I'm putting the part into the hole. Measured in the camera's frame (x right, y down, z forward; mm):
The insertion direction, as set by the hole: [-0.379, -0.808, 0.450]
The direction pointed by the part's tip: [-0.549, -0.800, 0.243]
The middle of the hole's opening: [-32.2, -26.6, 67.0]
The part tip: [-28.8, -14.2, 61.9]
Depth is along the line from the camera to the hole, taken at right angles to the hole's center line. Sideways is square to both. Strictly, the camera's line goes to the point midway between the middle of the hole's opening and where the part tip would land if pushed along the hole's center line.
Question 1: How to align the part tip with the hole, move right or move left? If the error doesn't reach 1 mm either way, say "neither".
right
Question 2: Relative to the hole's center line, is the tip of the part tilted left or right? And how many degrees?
13 degrees left
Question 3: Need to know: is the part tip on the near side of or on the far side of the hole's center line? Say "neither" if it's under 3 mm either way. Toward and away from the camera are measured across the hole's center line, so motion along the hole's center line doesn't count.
neither
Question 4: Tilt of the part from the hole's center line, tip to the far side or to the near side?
near side
